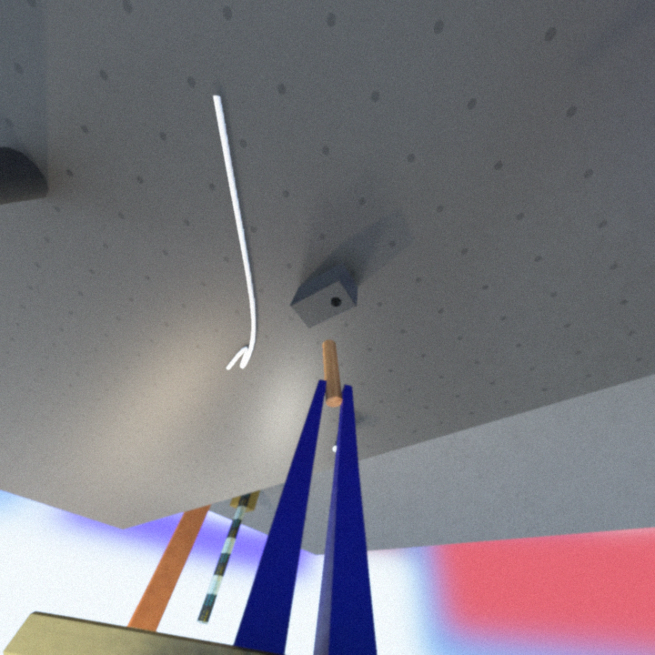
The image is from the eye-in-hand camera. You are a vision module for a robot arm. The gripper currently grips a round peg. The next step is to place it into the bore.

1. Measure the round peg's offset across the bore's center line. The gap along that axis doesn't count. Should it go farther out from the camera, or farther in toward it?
Farther out from the camera, 7.2 mm.
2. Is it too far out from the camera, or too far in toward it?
Too far in toward the camera, 7.2 mm.
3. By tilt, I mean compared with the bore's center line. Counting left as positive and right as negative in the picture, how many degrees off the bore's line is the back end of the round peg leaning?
-10°
